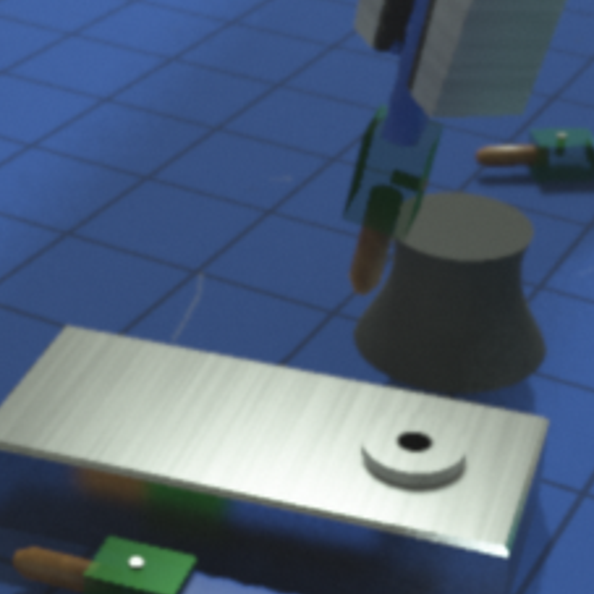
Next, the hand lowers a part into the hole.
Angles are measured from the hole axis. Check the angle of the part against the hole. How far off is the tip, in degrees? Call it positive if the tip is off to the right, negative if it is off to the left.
-9°
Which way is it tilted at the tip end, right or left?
left
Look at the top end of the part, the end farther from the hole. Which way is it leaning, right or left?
Right
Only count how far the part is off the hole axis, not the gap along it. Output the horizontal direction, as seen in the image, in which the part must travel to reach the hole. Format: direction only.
right
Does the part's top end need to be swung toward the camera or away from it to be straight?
The top end needs to be swung away from the camera.
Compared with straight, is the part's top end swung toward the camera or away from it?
The top end is swung toward the camera.
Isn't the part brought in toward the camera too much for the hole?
Yes
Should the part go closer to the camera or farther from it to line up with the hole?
Farther
